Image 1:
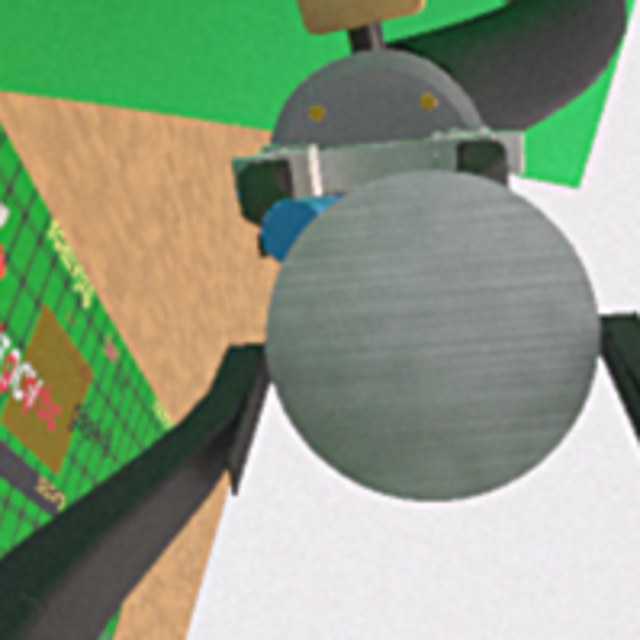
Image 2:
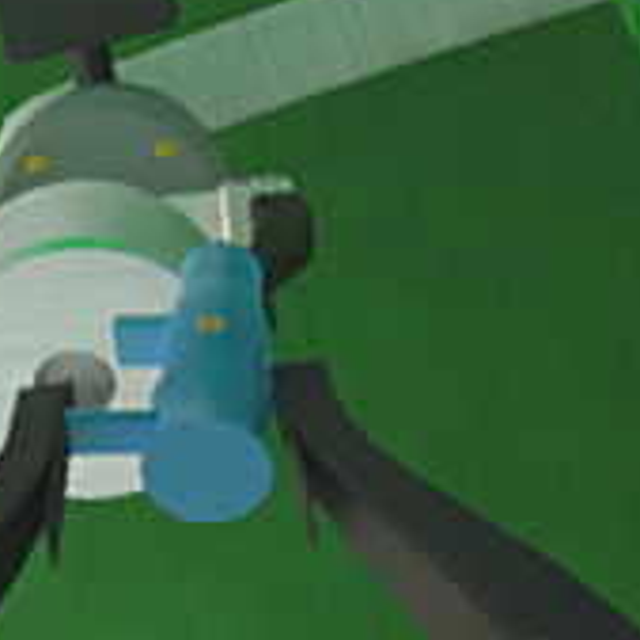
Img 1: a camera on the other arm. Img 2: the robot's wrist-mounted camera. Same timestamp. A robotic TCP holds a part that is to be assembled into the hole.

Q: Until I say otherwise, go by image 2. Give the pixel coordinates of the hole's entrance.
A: (74, 385)
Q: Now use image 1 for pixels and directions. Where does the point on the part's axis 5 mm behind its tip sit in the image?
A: (300, 233)
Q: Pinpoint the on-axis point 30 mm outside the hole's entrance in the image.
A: (442, 315)
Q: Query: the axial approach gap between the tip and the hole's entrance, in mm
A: 1.6
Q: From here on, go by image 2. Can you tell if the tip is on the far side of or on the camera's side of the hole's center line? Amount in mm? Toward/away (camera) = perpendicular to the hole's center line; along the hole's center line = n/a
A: 19.5 mm to the camera's side
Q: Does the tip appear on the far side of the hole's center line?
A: No
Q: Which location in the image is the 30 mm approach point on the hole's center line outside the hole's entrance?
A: (69, 508)
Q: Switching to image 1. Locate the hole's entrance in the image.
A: (444, 328)
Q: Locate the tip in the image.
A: (292, 233)
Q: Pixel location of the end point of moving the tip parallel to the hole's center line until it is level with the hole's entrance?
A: (291, 233)
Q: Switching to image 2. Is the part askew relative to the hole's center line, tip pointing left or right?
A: Right
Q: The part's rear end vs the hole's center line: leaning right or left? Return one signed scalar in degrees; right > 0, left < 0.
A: -7
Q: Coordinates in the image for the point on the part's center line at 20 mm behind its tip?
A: (216, 346)
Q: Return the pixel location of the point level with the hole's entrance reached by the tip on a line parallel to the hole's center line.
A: (220, 268)
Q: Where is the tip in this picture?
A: (221, 273)
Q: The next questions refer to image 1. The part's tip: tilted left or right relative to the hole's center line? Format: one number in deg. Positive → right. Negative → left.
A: -7
